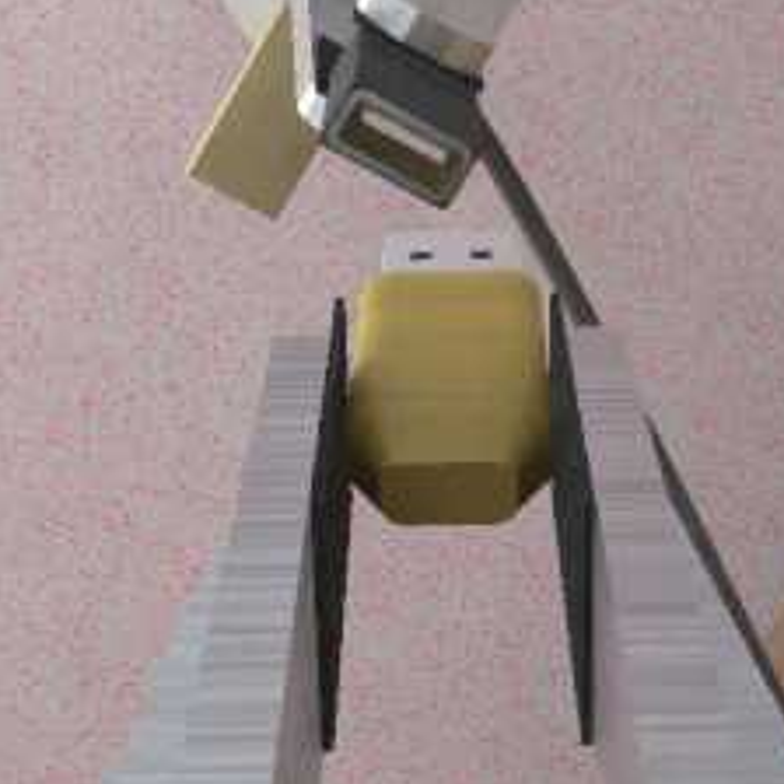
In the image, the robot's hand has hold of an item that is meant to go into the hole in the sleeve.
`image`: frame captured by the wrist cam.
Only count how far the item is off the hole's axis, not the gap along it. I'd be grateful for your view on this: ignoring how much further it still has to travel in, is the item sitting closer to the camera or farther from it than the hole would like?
farther
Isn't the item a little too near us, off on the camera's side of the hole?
No
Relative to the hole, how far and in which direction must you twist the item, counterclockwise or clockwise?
Twist it 31° clockwise.
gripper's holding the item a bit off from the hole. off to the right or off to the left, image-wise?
to the right
